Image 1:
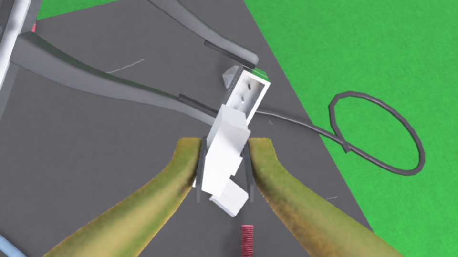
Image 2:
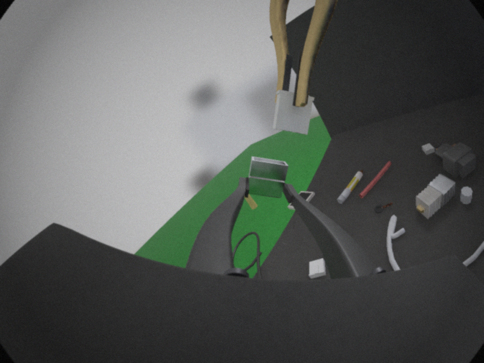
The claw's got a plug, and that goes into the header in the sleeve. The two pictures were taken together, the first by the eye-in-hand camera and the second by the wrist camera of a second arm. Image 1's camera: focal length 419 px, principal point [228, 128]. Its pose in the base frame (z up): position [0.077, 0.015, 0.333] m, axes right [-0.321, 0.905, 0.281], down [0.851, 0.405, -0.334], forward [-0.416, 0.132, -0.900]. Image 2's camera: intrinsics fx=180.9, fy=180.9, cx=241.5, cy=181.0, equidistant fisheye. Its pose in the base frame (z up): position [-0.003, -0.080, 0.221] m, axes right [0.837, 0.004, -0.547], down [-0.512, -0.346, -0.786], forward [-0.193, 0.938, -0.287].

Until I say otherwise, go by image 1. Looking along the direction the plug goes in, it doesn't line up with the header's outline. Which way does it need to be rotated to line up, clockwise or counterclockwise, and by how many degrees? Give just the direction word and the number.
clockwise 3

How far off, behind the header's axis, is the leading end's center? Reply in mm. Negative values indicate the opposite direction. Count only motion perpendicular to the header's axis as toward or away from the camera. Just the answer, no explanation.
+5.4

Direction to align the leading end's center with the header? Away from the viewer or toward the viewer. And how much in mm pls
Toward, 5.4 mm

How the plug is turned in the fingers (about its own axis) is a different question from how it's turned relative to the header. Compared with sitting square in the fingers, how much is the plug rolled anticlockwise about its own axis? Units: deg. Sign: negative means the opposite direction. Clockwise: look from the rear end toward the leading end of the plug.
-23

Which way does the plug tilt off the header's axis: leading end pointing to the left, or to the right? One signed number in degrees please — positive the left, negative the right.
+1

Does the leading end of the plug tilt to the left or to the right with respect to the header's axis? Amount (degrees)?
Left, 1°

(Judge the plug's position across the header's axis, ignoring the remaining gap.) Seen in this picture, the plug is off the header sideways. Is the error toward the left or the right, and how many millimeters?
Toward the left, 8.4 mm

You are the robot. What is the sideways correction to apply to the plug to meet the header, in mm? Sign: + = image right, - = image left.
+8.4 mm
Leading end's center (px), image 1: [221, 134]
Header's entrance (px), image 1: [243, 103]
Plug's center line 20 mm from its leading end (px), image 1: [221, 154]
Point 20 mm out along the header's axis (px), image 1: [244, 117]
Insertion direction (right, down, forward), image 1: [0.00, -0.31, 0.95]
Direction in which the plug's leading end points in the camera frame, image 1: [-0.01, -0.29, 0.96]
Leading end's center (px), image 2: [289, 131]
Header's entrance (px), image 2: [269, 160]
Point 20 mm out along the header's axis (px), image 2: [274, 131]
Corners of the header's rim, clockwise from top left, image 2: [253, 157], [283, 161], [286, 165], [254, 160]
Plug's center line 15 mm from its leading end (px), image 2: [293, 108]
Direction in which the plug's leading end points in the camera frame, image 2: [-0.12, 0.93, 0.34]
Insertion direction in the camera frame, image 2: [-0.14, 0.93, 0.34]
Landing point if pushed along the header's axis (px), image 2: [283, 164]
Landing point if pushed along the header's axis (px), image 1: [222, 116]
